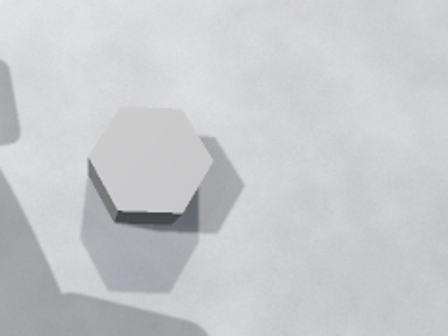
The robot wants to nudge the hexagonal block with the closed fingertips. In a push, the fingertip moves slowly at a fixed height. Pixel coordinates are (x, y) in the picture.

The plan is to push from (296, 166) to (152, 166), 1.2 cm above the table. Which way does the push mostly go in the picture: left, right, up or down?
left

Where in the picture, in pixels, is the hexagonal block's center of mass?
(146, 168)

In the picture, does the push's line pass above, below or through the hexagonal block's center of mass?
Through it

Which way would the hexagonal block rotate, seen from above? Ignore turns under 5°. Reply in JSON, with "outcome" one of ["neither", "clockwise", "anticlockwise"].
{"outcome": "neither"}
